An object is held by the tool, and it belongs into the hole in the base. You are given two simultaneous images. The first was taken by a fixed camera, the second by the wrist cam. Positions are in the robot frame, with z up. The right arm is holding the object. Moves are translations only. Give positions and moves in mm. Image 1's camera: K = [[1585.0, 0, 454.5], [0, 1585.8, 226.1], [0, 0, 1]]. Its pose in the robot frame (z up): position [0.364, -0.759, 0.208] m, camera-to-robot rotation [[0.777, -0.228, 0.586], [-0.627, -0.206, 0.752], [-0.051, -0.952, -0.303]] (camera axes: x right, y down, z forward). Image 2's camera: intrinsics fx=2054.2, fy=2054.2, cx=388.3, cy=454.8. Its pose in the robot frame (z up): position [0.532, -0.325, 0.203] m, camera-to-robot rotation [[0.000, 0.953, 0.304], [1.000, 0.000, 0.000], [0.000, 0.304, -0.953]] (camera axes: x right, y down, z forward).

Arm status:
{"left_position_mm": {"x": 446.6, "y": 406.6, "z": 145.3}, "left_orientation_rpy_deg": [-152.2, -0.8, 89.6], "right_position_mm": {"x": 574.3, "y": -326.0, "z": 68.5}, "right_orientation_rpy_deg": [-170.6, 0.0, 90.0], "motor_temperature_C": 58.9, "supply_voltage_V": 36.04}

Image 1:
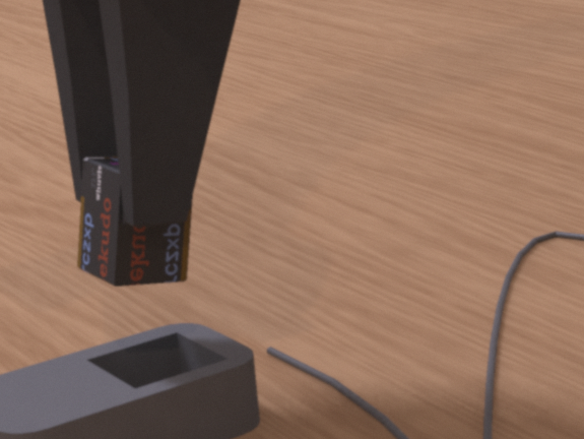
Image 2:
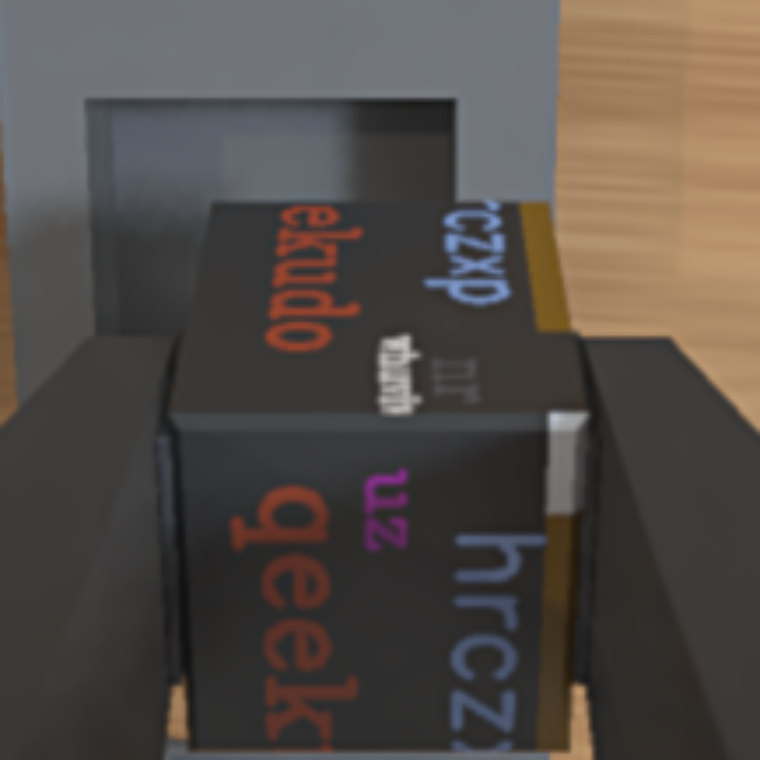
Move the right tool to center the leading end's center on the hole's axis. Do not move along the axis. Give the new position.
{"x": 574.8, "y": -335.7, "z": 68.5}
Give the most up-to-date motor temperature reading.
58.9 C
